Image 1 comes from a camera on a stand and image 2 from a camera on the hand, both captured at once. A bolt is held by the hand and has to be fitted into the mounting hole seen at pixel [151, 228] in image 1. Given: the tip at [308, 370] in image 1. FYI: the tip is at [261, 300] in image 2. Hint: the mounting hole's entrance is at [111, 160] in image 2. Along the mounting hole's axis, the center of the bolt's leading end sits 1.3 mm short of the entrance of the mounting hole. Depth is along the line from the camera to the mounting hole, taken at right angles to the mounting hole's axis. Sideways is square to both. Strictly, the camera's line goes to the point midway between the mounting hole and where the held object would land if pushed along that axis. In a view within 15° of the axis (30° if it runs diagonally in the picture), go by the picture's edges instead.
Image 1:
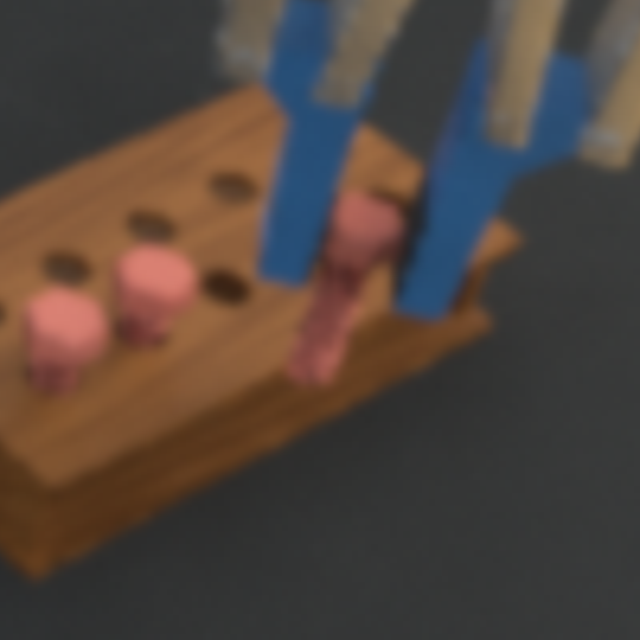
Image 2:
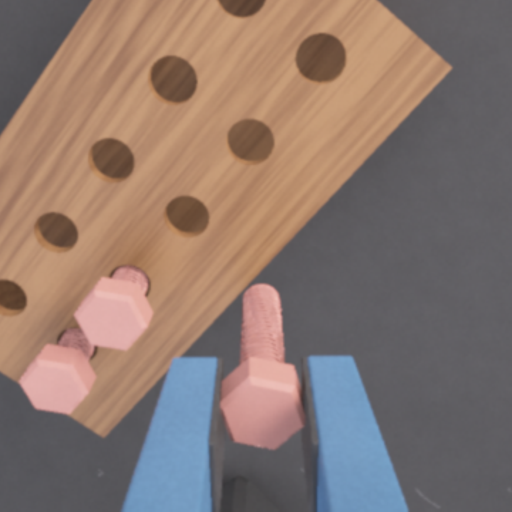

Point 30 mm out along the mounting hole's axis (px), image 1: [183, 99]
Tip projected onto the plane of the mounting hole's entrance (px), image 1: [307, 376]
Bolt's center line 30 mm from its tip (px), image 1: [357, 238]
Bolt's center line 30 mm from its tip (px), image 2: [262, 396]
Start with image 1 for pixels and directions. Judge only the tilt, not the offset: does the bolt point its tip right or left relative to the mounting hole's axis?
Left
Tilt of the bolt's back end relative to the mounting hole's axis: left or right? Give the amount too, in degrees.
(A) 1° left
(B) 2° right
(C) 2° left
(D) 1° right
B
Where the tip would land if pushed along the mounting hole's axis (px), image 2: [261, 296]
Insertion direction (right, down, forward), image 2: [0.05, -0.33, 0.94]
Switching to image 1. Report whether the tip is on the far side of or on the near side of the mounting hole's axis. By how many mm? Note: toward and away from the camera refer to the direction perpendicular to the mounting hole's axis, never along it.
Near side, 27.9 mm
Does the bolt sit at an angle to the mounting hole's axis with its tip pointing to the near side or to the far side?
Near side
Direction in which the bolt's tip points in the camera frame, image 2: [0.00, -0.30, 0.95]
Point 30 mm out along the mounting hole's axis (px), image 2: [52, 223]
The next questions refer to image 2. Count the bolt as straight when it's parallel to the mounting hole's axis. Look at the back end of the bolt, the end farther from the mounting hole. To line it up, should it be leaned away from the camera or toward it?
Away
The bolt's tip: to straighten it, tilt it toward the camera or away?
Toward, by 2°.
